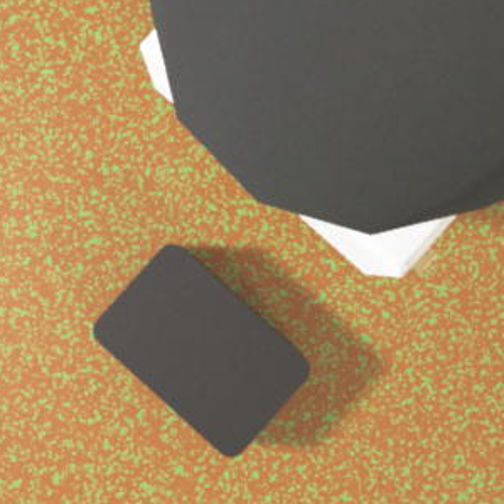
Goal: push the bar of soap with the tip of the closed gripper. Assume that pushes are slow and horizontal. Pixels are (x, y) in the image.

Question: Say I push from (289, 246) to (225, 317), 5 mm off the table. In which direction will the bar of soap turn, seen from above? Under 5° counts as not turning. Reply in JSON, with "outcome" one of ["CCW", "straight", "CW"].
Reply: {"outcome": "straight"}
